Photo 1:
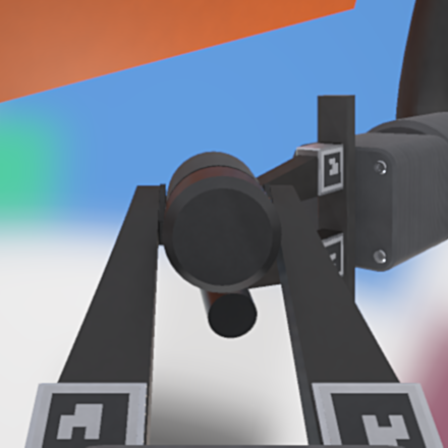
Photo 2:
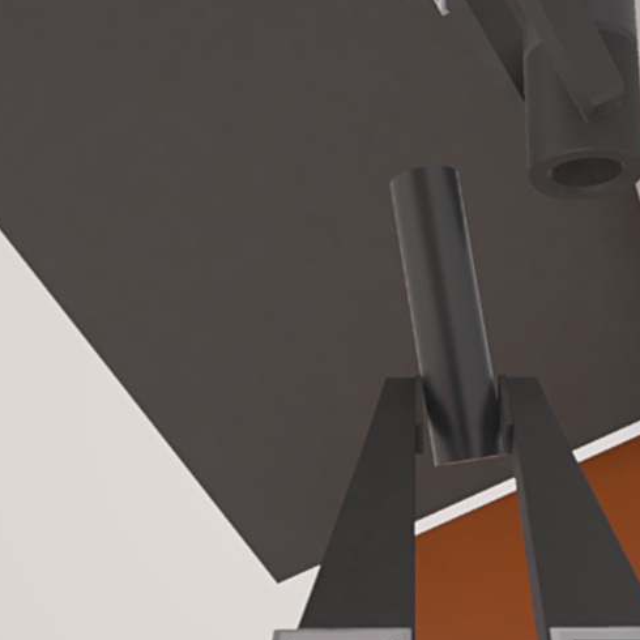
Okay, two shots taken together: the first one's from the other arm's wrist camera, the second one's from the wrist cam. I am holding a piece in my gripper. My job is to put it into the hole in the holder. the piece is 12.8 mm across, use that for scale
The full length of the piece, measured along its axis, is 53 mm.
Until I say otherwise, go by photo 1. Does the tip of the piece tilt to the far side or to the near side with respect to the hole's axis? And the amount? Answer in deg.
Far side, 10°
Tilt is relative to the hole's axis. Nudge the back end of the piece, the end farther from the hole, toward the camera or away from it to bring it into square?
Away from it
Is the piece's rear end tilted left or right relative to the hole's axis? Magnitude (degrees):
Left, 4°
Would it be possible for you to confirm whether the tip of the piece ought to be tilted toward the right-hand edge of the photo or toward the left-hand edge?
It ought to be tilted toward the left-hand edge.
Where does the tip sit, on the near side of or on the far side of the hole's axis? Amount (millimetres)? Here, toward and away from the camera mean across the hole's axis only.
Far side, 31 mm
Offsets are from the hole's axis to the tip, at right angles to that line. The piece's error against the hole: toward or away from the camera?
Away
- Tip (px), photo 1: (232, 316)
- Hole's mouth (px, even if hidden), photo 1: (213, 196)
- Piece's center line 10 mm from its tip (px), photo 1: (226, 297)
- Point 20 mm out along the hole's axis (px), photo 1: (209, 183)
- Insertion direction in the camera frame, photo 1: [0.00, 0.13, -0.99]
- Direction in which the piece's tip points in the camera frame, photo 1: [0.10, 0.28, -0.96]
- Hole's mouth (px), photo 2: (586, 176)
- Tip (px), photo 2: (423, 179)
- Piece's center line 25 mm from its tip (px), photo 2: (445, 309)
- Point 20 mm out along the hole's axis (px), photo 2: (591, 275)
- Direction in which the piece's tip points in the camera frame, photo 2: [-0.16, -0.98, 0.13]
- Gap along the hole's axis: 2 mm
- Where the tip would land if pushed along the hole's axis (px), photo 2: (423, 167)
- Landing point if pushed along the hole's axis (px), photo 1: (233, 319)
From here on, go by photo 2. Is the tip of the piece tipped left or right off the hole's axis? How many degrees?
Left, 8°
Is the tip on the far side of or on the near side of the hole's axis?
Near side
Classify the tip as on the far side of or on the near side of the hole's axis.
Near side
